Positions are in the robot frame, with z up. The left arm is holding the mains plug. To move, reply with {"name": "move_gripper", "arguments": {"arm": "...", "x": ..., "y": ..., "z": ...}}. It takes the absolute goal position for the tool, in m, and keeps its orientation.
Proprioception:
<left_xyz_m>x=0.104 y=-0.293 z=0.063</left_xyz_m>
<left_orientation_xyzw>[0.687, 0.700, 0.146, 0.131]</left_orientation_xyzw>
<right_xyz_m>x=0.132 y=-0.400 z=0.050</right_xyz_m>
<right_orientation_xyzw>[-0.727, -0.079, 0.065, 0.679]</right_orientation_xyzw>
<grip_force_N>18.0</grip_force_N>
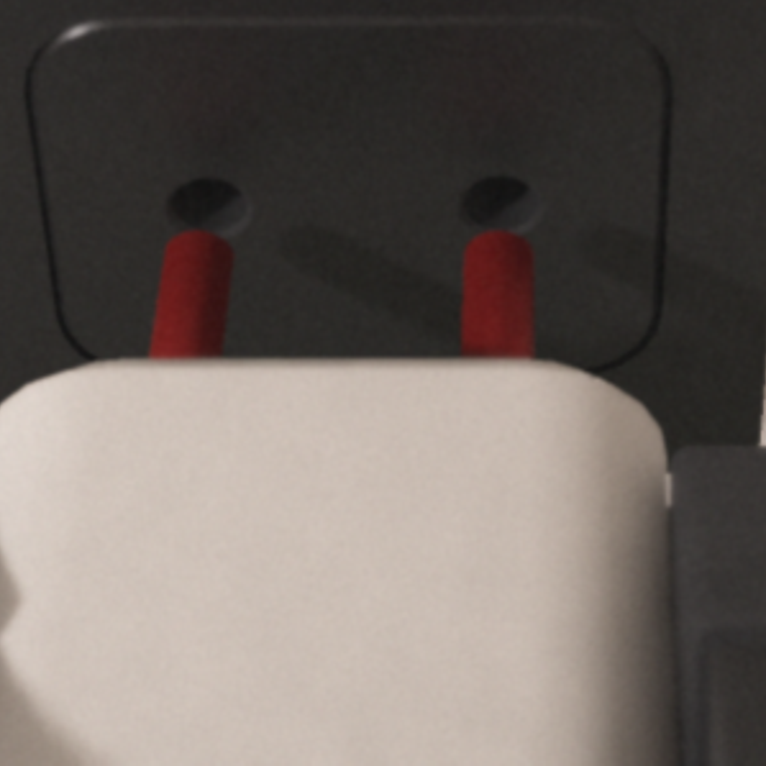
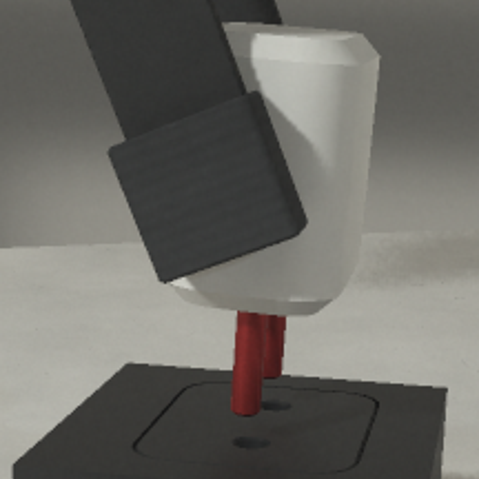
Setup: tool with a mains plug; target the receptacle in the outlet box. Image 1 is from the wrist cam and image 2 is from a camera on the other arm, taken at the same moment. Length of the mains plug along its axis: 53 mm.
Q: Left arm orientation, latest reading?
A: [0.687, 0.700, 0.146, 0.131]
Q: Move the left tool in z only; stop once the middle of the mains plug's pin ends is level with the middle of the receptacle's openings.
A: {"name": "move_gripper", "arguments": {"arm": "left", "x": 0.104, "y": -0.293, "z": 0.058}}
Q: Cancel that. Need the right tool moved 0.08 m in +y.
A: {"name": "move_gripper", "arguments": {"arm": "right", "x": 0.132, "y": -0.320, "z": 0.050}}
